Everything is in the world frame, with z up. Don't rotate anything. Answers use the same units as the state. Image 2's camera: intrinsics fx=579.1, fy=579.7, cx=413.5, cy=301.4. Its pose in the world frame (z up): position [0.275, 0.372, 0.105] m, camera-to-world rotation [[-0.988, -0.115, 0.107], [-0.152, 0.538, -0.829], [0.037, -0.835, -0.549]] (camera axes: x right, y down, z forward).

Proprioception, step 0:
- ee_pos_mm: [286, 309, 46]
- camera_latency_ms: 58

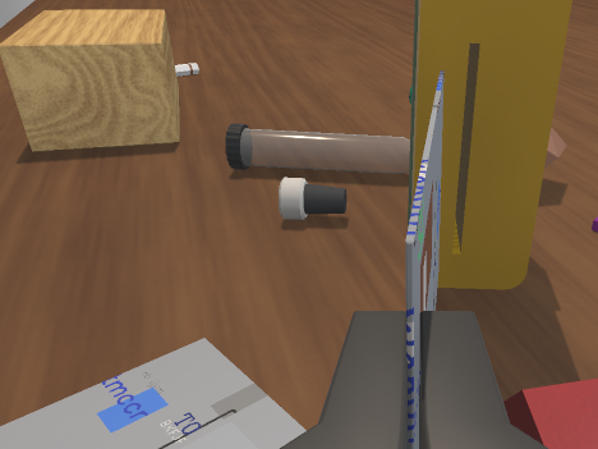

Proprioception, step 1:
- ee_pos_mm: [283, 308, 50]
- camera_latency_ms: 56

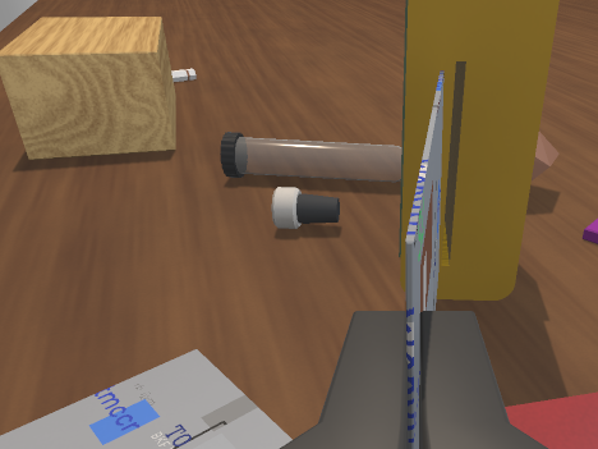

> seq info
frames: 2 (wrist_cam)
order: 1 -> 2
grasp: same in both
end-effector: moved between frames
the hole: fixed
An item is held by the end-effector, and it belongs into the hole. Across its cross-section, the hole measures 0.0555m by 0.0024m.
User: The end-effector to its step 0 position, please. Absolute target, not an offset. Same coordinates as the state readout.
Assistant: [286, 309, 46]
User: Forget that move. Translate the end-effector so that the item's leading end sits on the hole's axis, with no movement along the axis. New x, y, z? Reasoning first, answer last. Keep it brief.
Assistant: Now at [283, 308, 50]
Move by [-4, -1, 0]
x: 283 - 4 = 279
y: 308 - 1 = 307
z: 50 + 0 = 50
=> [279, 307, 50]
